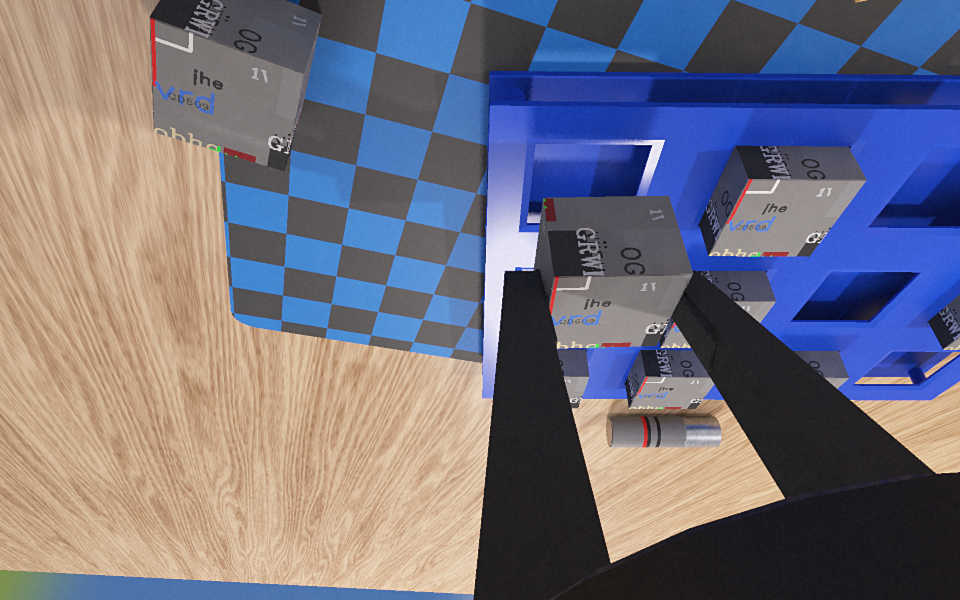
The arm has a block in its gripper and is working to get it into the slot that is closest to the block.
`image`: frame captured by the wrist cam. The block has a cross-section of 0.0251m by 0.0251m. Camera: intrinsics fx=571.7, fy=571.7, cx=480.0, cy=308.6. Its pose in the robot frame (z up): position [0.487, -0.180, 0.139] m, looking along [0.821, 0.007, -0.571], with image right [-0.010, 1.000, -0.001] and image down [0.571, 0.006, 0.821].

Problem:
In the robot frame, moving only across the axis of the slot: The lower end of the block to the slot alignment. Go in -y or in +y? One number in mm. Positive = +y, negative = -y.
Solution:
0.1
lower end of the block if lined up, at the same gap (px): (593, 246)
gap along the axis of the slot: 17.4 mm

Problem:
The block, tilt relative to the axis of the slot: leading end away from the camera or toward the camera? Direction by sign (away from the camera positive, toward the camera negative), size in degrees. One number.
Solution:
-1

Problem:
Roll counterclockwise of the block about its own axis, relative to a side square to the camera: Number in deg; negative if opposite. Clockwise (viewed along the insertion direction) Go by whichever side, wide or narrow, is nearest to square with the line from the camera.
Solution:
-17
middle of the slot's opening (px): (585, 190)

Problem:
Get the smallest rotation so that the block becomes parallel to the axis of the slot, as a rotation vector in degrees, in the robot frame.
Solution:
[2, 0, 0]

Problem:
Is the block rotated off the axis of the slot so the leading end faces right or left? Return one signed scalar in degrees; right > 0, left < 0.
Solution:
-2

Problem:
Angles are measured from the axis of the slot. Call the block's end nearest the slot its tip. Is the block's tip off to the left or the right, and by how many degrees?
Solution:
The left, 2°

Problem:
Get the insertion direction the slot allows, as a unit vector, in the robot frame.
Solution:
[0.00, 0.00, -1.00]
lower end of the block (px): (595, 238)

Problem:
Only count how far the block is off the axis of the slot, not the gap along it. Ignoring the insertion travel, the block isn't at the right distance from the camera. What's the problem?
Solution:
It's too close to the camera.

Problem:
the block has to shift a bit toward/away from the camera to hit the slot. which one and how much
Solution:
away, 2.4 mm
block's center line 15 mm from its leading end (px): (606, 294)
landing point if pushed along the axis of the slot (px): (586, 182)
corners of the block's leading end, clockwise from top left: (543, 197), (668, 194), (638, 273), (532, 275)
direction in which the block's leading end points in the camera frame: [-0.03, -0.82, 0.57]

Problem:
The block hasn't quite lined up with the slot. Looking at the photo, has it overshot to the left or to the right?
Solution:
It has overshot to the right.

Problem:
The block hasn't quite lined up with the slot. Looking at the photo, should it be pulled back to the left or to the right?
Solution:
It should be pulled back to the left.
